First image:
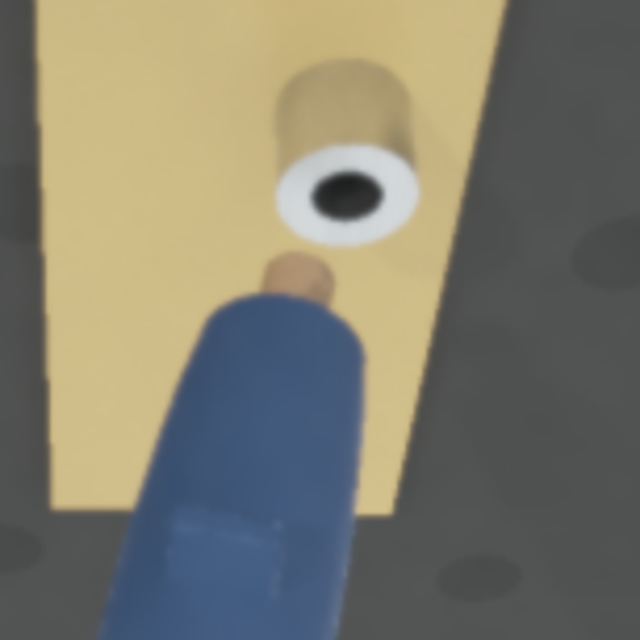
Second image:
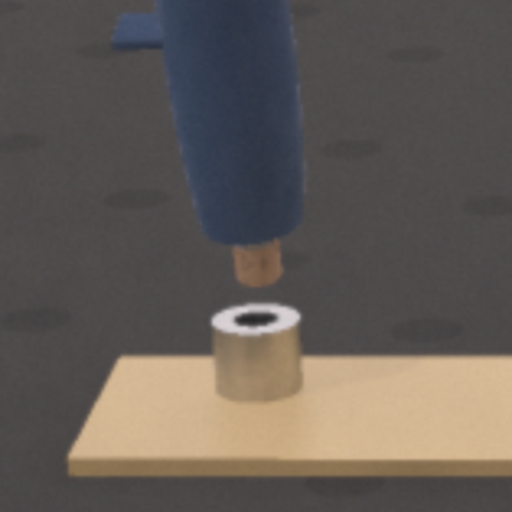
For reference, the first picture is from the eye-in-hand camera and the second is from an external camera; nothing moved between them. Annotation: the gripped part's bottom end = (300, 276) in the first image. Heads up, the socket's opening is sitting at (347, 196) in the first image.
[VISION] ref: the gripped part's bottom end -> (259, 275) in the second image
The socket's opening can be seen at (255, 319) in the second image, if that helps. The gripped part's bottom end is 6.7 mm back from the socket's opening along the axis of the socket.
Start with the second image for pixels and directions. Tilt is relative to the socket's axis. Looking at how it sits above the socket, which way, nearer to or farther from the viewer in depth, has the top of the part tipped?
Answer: Toward the viewer
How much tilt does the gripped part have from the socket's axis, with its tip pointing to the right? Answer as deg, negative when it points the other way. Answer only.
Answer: 4
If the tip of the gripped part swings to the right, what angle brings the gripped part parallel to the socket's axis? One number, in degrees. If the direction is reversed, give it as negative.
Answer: -4
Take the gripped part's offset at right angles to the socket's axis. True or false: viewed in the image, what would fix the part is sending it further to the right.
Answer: False
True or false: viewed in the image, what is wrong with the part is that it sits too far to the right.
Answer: True
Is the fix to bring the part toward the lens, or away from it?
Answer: Away from the lens, 3.8 mm.
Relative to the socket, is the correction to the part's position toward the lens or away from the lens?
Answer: Away from the lens
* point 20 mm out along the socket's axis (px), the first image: (358, 414)
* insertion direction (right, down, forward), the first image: [-0.01, -0.90, 0.45]
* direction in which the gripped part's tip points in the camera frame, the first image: [0.19, -0.85, 0.48]
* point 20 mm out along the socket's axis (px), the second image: (248, 158)
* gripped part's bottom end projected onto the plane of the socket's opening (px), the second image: (262, 329)
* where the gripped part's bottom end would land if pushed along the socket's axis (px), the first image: (297, 207)
